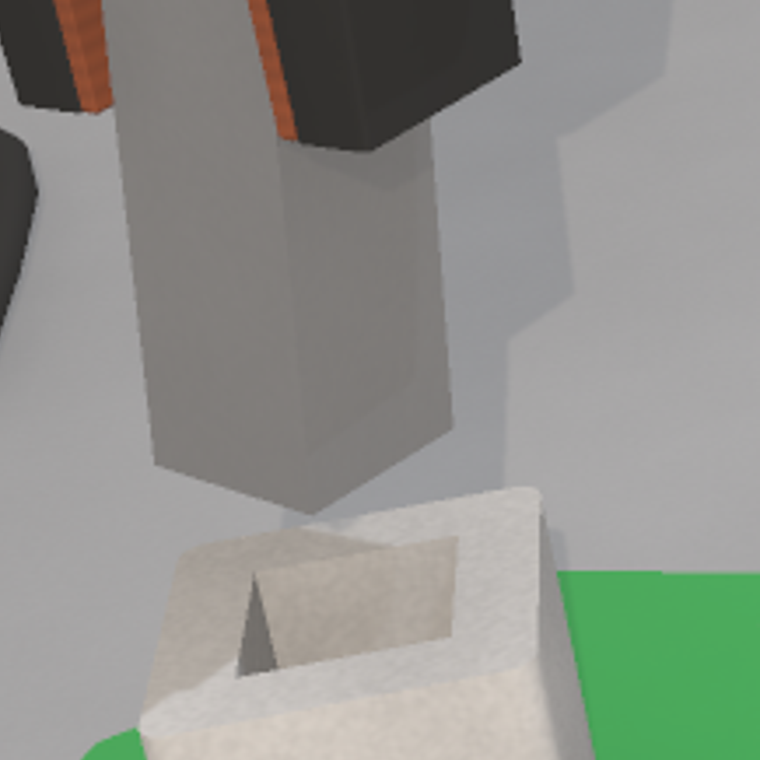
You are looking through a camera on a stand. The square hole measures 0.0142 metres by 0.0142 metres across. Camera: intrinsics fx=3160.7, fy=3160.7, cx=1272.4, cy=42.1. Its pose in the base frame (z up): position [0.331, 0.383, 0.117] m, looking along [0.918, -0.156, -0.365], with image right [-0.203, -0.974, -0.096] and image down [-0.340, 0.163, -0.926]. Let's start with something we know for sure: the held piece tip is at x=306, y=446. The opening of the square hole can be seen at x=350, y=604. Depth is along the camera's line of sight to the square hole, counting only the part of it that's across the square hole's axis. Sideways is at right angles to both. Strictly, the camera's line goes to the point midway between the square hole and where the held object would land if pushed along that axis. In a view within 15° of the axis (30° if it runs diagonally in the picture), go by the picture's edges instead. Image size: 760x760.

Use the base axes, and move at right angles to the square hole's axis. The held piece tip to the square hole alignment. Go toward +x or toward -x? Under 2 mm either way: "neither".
-x
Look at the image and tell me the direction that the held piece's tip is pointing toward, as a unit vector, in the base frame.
[0.02, 0.12, -0.99]
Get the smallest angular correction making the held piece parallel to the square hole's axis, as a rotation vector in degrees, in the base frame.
[-7, 1, 0]
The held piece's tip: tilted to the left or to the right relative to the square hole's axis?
left
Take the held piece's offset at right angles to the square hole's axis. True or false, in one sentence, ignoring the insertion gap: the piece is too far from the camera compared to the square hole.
True, it is too far from the camera.
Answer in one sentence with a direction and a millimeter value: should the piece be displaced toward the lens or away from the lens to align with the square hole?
It should be displaced 3.6 mm toward the lens.
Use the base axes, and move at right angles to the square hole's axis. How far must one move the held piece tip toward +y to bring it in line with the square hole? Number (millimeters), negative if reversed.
-1.1
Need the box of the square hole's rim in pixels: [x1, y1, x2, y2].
[235, 535, 458, 677]
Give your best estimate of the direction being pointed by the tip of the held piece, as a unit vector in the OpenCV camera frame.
[-0.03, 0.93, 0.36]
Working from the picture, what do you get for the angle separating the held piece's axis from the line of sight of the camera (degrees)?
62
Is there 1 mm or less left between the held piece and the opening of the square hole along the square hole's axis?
no
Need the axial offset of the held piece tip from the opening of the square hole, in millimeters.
10.8
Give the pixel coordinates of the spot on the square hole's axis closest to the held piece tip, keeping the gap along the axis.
x=318, y=467
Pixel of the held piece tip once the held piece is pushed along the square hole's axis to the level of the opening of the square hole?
x=338, y=582
